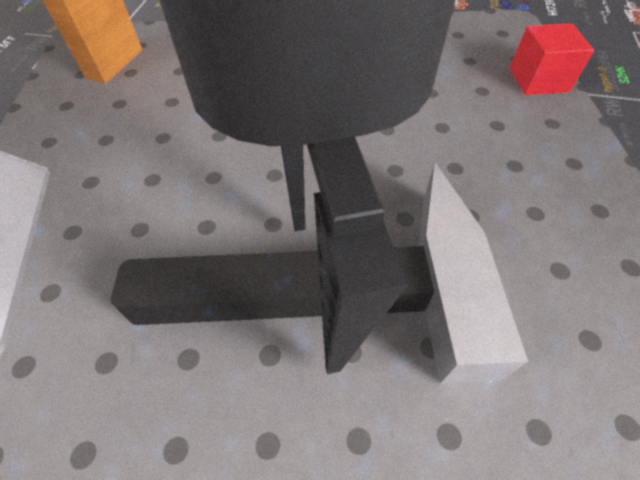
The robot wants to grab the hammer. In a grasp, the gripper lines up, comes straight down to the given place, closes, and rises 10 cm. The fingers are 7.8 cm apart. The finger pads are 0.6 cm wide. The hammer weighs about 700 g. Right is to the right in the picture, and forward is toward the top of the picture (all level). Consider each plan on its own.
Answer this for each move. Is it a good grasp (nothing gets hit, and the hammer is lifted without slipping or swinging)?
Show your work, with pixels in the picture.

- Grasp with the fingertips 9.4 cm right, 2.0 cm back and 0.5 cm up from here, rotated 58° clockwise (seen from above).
Open fingertips: (464, 383) and (551, 273)
Their height above the table: 1.6 cm
Way in: clear.
The fingers overlap it by 1.4 cm from their tips.
They meet a corner or a slope.
That's too steep for friction to hold.
Answer: No

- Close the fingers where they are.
Open fingertips: (300, 230) and (331, 365)
Their height above the table: 1.2 cm
Way in: clear.
The fingers overlap it by 1.1 cm from their tips.
Width at the pads: 2.7 cm
Once gripped, the pads press on it about 5° from head-on.
Weight: about 700 g
Center of mass: (441, 281), 6.7 cm horizontally from the middle of where it's gripped
That's more twist than the pads can resist.
Answer: No
